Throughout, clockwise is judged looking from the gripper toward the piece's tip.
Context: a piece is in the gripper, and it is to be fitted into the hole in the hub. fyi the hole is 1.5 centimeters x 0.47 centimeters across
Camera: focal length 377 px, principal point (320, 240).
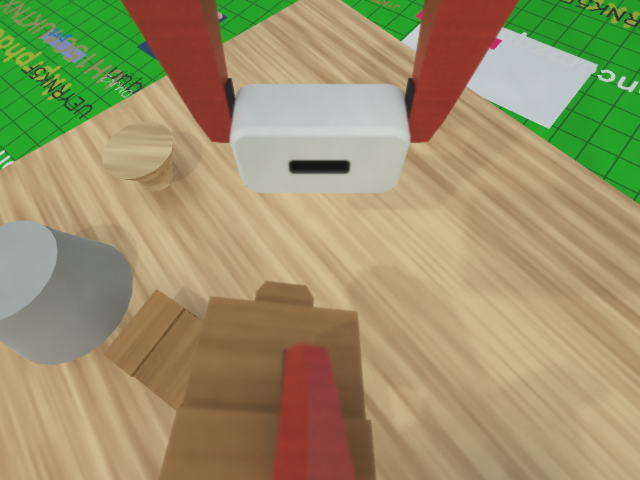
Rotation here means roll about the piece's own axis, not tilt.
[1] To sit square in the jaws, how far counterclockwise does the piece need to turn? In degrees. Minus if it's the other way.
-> -19
